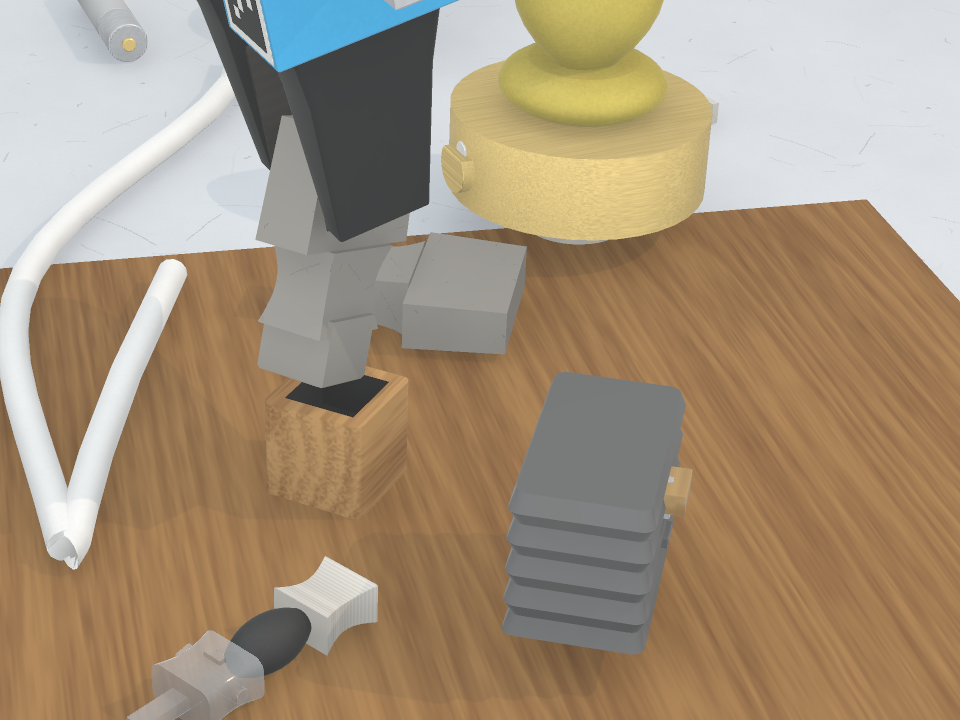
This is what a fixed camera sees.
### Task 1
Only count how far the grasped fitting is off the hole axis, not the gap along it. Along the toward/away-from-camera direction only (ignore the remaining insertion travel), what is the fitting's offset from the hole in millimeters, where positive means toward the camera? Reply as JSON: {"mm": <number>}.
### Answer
{"mm": 7.2}
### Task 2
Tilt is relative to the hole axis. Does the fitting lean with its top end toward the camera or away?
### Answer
away
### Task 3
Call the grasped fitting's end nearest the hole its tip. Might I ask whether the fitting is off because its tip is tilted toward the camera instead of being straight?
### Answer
Yes
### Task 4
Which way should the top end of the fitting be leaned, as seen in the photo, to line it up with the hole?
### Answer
Left
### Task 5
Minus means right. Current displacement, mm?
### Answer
4.7 mm
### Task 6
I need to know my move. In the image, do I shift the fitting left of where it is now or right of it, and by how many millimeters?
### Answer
Right of it, 4.7 mm
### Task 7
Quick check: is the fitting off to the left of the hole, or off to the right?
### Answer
It's off to the left.
